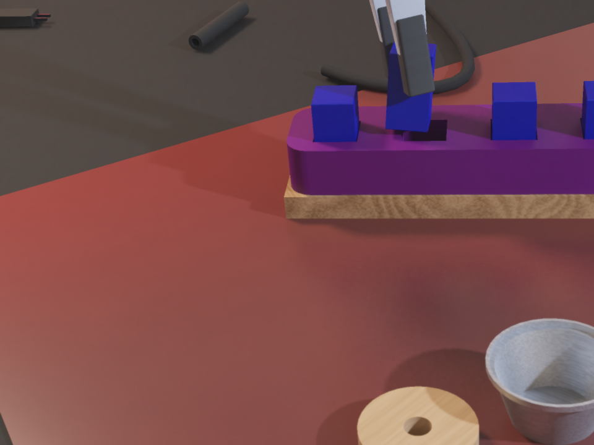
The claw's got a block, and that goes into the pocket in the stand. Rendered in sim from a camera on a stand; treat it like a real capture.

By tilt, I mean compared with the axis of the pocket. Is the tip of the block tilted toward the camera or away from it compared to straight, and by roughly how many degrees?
Toward the camera, 7°
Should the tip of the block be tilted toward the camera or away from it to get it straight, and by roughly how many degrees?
Away from the camera, 7°
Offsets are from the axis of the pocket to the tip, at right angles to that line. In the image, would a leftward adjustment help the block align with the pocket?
No
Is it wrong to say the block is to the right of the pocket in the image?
Yes
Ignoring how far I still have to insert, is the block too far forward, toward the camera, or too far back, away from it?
It's too far back.
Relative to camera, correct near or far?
Near
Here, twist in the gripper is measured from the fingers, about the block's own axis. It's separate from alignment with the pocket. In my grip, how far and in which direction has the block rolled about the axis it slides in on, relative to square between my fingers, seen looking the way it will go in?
21° clockwise
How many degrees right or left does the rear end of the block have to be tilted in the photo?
5° left.
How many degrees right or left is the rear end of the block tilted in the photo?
5° right.
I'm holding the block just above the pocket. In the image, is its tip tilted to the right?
No
